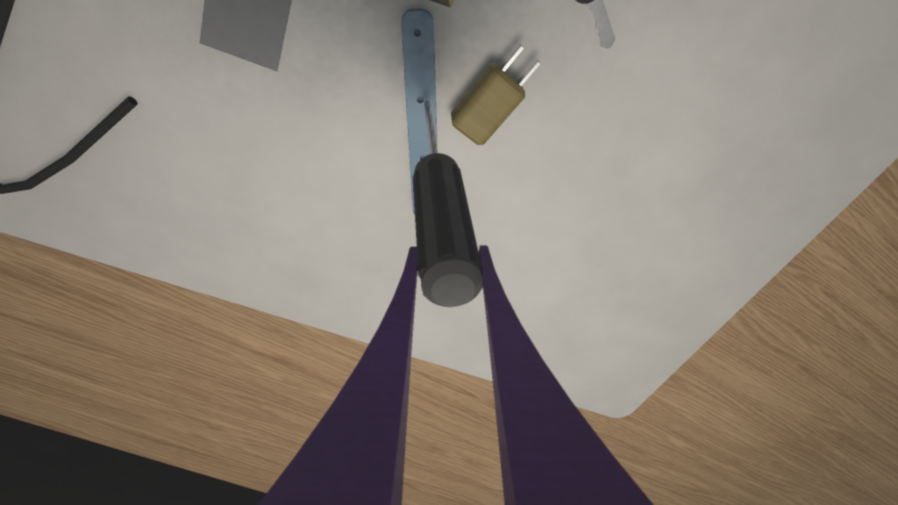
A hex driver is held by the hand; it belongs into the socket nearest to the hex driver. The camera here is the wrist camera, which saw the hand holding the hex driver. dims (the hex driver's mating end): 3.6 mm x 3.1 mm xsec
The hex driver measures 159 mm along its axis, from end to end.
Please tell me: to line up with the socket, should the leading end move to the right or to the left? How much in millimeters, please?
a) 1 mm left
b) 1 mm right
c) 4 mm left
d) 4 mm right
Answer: c
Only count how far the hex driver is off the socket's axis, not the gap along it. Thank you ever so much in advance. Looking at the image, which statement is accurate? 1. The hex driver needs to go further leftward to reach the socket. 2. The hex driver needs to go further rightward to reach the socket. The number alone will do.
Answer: 1
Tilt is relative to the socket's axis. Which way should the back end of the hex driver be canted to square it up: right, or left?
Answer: It should be canted left.
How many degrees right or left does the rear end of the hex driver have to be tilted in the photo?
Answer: 2° left.
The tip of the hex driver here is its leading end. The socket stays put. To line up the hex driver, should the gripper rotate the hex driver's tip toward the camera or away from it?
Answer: Rotate the tip 3° away from the camera.
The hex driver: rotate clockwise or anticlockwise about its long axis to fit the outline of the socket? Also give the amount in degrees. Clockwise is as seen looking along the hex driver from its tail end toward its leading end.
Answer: Unclear from this view: somewhere between 20 deg clockwise and 17 deg anticlockwise. A closer look or another angle would help.
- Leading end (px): [426, 103]
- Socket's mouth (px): [420, 99]
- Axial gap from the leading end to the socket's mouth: 7 mm
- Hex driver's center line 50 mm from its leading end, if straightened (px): [428, 136]
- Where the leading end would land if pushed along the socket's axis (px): [426, 99]
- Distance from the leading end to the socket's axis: 4 mm
